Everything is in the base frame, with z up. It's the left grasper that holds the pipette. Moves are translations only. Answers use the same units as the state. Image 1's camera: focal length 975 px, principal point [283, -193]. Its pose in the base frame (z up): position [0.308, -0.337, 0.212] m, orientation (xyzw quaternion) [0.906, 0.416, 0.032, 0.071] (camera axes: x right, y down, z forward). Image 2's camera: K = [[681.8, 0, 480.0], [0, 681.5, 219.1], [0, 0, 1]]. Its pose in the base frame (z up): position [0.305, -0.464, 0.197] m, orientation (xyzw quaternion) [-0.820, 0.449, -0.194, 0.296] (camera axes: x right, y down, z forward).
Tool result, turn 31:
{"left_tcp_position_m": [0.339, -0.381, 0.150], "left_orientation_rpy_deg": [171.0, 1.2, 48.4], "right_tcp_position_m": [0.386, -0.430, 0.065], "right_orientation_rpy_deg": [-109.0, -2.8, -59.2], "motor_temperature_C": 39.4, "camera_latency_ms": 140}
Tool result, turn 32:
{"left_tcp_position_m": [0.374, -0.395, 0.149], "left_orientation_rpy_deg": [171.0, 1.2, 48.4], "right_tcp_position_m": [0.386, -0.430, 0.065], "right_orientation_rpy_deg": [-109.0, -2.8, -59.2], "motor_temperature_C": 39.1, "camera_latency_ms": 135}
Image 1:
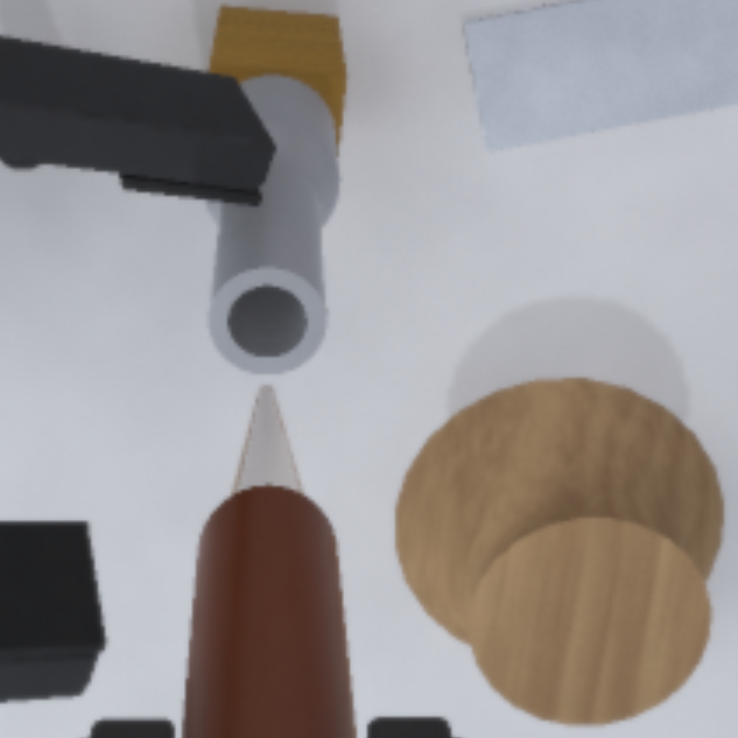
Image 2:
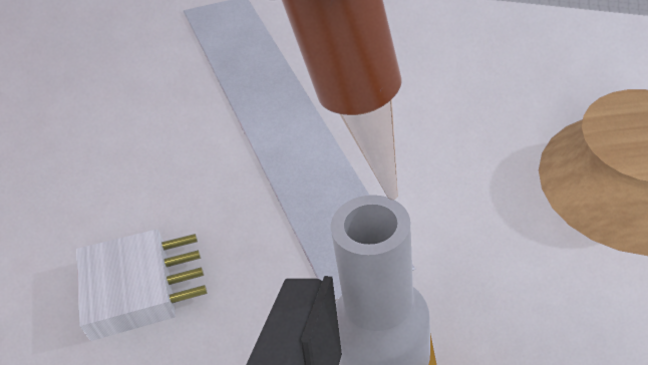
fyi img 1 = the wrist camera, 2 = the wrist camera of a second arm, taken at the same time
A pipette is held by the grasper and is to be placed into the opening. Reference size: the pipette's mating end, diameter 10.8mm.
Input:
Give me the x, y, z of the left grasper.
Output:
[0.374, -0.395, 0.149]
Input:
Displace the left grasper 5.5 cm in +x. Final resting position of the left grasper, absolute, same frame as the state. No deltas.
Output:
[0.429, -0.395, 0.149]
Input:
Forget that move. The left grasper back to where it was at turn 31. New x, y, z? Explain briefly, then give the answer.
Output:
Now at [0.374, -0.395, 0.149]
Move by [-0.035, 0.014, 0.001]
x: 0.374 - 0.035 = 0.339
y: -0.395 + 0.014 = -0.381
z: 0.149 + 0.001 = 0.150
Final answer: [0.339, -0.381, 0.150]
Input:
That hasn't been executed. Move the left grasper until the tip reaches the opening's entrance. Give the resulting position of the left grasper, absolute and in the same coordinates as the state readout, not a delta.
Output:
[0.370, -0.392, 0.142]
